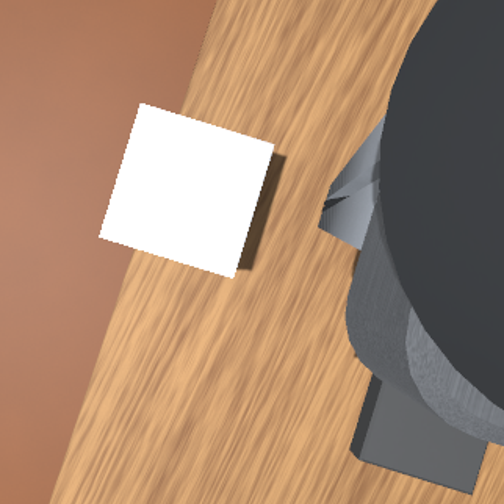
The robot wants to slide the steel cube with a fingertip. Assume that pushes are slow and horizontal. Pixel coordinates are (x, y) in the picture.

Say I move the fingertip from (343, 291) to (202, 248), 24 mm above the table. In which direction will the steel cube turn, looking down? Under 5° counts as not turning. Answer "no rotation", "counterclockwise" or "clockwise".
clockwise
